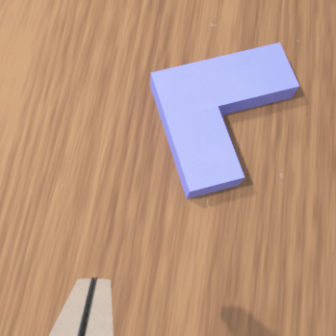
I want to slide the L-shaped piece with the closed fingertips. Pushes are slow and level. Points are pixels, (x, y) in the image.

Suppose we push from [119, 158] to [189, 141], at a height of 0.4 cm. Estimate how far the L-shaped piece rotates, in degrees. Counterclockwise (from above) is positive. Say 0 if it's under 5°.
9
